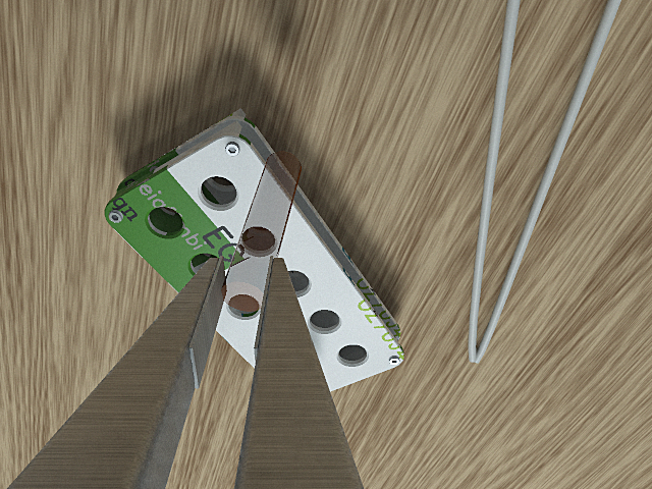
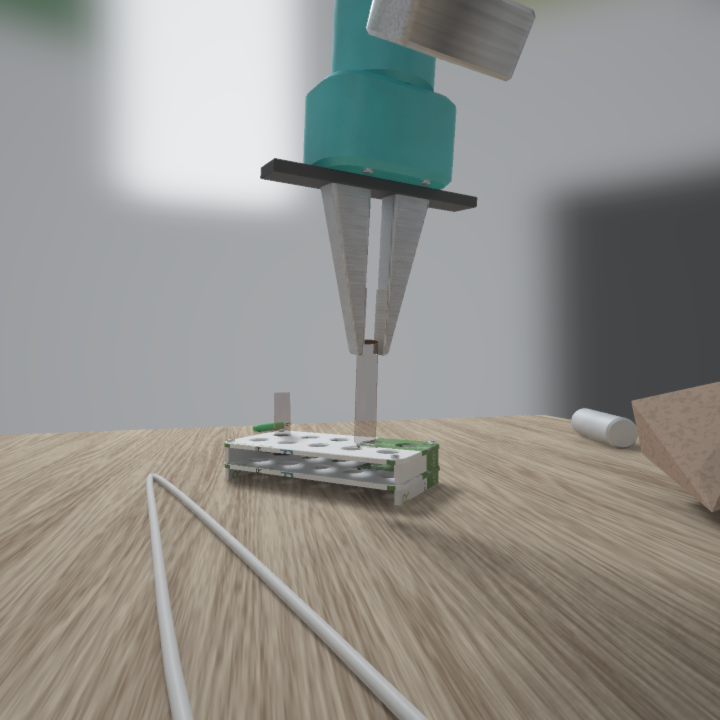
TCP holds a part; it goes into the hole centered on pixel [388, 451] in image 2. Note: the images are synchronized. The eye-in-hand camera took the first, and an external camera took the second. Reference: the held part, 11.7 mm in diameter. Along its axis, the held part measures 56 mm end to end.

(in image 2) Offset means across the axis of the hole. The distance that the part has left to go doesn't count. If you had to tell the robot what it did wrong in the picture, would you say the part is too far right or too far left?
I'd say it's too far left.
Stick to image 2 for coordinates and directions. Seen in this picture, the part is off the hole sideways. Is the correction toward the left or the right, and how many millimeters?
Toward the right, 13.0 mm
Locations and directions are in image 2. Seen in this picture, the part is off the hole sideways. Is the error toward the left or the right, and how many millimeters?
Toward the left, 13.0 mm
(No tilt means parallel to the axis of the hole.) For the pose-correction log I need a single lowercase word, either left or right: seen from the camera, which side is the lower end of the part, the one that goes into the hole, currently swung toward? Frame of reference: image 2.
left
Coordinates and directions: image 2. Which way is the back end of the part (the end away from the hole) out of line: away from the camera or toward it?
Away from the camera
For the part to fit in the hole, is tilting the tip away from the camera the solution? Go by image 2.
Yes
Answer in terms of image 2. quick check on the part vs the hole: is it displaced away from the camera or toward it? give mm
toward the camera, 26.7 mm
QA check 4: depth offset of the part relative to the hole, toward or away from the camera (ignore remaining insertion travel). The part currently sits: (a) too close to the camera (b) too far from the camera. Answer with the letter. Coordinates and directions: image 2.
a
